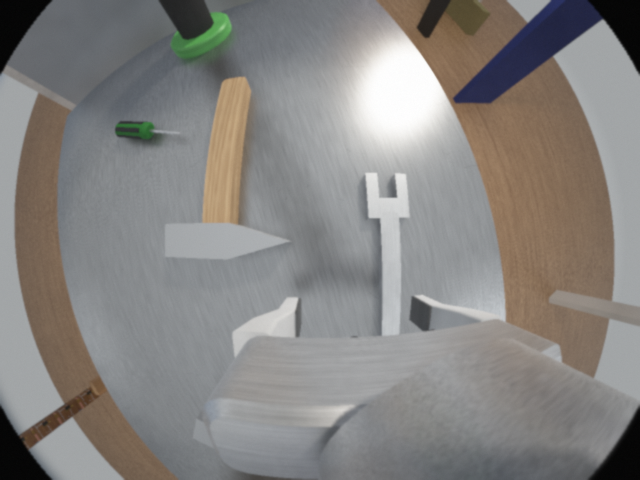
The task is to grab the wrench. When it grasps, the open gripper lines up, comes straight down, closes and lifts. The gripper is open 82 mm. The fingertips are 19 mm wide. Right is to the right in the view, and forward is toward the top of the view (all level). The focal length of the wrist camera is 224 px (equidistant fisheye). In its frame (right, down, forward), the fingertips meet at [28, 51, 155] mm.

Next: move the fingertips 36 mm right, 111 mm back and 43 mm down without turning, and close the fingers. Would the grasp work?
No.

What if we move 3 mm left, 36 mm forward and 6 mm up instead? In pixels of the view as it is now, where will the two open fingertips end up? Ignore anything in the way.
[296, 261] and [412, 262]

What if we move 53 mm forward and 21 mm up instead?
[298, 234] and [426, 237]
